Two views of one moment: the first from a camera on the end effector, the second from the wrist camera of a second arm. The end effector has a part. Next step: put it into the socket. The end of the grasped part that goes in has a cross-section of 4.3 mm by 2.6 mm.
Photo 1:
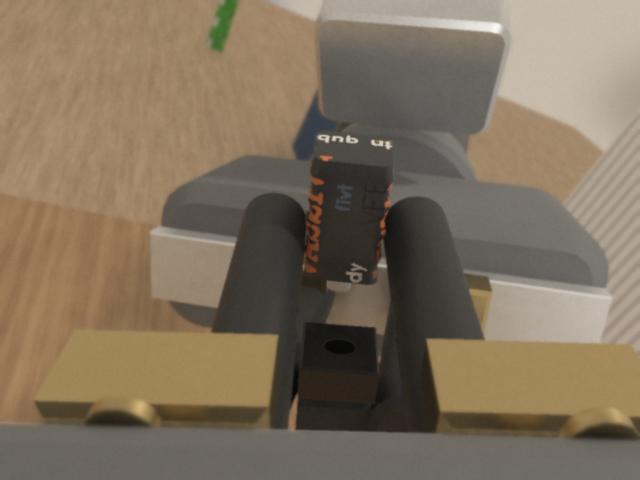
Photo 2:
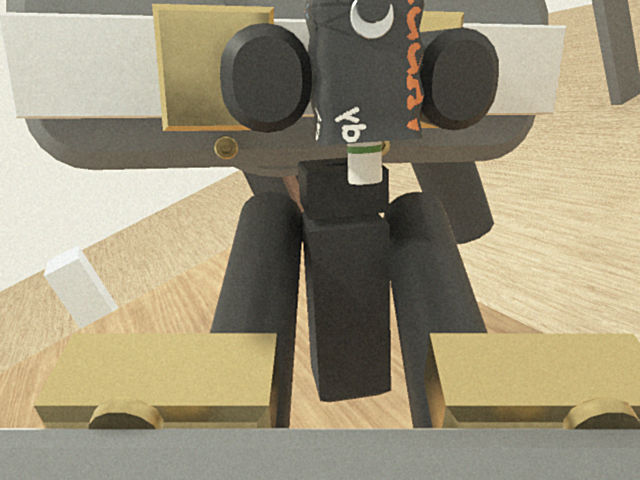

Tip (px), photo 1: (338, 287)
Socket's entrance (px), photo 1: (340, 346)
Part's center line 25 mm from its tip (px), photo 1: (352, 163)
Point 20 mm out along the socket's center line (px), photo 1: (353, 244)
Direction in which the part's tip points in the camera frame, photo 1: [-0.08, 0.82, 0.57]
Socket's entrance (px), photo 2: (340, 163)
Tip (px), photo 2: (365, 181)
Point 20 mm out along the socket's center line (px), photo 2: (335, 23)
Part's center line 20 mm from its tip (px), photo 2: (361, 14)
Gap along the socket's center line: 0.2 mm
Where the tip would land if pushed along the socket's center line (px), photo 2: (365, 183)
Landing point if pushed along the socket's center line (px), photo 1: (338, 287)

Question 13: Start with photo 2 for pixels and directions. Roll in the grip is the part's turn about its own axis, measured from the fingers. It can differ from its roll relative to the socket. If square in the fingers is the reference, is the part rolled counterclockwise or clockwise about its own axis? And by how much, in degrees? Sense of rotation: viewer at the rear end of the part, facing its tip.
Clockwise, 3 deg

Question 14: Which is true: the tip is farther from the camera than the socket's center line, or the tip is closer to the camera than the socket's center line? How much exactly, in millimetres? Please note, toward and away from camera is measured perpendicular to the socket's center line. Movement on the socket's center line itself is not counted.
Closer, 14.0 mm

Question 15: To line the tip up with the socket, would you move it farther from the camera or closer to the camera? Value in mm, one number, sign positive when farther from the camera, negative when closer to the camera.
+14.0

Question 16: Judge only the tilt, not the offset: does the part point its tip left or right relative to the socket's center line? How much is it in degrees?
0 deg

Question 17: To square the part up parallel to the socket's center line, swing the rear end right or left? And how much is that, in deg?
0 deg

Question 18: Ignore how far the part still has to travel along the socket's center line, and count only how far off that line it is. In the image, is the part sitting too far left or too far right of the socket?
Right

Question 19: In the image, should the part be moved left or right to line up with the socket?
Left

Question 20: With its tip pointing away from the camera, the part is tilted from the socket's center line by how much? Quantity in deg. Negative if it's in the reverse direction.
0

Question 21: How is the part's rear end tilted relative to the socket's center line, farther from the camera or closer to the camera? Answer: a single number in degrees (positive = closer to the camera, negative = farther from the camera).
0
